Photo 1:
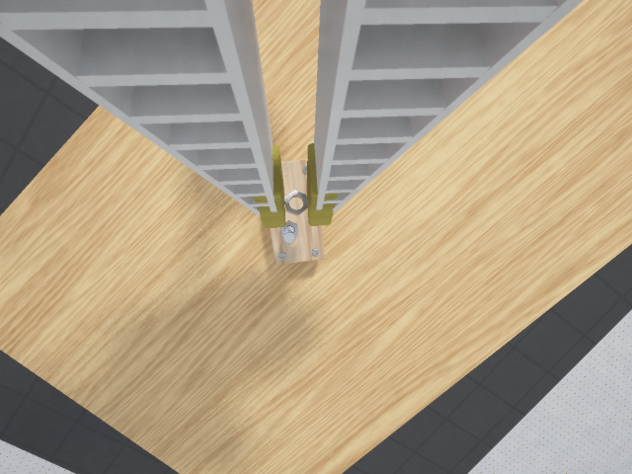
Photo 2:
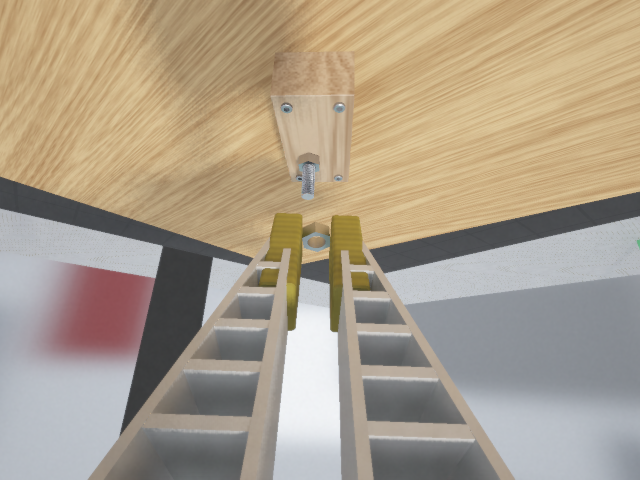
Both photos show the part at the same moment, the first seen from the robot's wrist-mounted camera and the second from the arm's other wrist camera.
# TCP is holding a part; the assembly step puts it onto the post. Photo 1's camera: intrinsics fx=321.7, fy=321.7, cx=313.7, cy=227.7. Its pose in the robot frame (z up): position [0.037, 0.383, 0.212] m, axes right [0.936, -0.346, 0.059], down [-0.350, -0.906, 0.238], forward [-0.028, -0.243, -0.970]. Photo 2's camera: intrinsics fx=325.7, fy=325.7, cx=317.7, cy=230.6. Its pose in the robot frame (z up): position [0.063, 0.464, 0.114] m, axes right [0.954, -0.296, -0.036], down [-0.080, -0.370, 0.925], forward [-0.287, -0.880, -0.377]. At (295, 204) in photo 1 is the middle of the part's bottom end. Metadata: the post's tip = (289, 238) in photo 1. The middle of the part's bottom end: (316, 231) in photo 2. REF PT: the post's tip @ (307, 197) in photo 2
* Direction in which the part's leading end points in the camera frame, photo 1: [-0.11, 0.11, 0.99]
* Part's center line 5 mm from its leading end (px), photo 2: (316, 242)
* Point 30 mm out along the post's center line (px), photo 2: (304, 259)
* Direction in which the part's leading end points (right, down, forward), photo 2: [-0.03, -0.75, 0.67]
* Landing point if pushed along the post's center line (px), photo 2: (318, 170)
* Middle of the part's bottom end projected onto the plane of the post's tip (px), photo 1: (295, 196)
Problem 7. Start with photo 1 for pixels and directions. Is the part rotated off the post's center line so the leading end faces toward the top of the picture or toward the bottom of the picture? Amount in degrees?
20 degrees down
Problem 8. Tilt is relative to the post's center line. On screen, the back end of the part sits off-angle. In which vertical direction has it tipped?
Up
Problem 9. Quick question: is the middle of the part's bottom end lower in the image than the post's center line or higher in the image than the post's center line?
Higher
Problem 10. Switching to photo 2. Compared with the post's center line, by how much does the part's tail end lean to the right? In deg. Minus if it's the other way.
3
